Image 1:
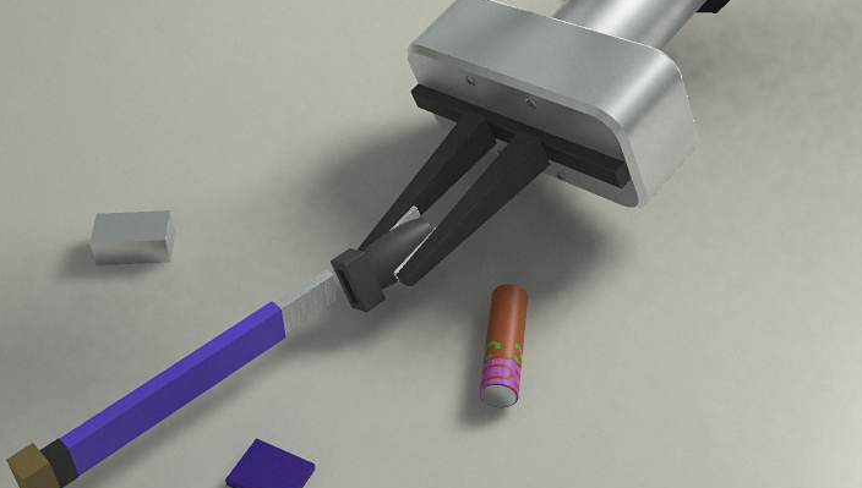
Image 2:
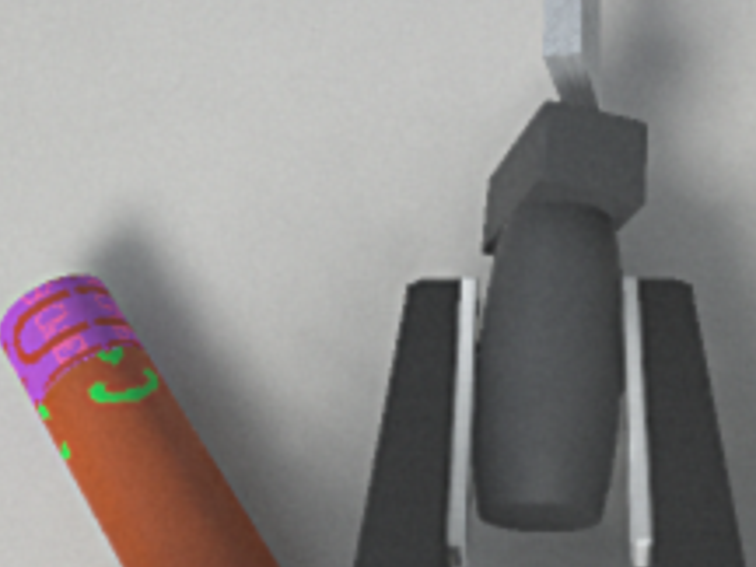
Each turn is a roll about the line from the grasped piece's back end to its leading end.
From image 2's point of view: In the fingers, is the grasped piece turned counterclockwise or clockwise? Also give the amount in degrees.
18.9° clockwise

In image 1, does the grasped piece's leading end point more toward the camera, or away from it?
Toward

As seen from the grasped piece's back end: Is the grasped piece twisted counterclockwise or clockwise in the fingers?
Clockwise

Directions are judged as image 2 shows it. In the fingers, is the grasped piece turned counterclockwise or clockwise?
Clockwise

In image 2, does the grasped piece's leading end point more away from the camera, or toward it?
Away

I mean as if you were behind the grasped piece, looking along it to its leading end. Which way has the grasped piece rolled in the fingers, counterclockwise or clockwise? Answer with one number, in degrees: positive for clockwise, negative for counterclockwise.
+18.9
